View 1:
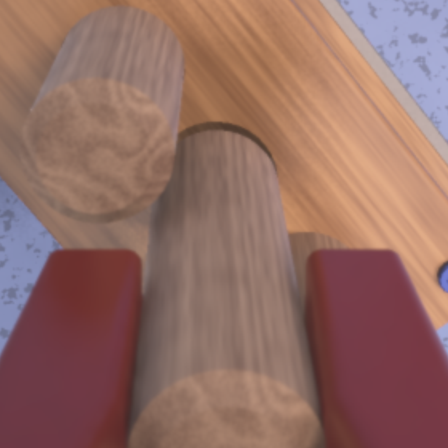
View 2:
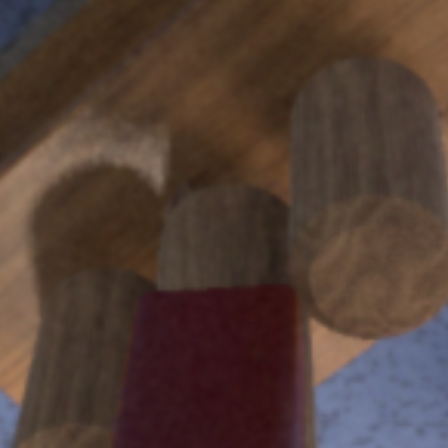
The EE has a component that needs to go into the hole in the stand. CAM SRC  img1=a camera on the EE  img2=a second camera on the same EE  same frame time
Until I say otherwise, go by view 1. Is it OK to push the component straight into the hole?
Yes. It's lined up and straight, so slide it straight in.

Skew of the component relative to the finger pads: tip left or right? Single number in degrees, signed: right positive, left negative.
-1.3
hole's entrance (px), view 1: [215, 180]
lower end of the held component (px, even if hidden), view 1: [215, 184]
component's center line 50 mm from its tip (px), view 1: [224, 390]
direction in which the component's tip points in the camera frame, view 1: [-0.02, -0.21, 0.98]
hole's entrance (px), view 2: [233, 229]
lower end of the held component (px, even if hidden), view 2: [233, 236]
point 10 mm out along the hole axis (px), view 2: [230, 277]
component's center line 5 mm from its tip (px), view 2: [233, 260]
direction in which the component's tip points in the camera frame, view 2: [-0.03, -0.56, 0.83]
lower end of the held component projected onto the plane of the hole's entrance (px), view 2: [233, 229]
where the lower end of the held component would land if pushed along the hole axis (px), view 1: [215, 179]
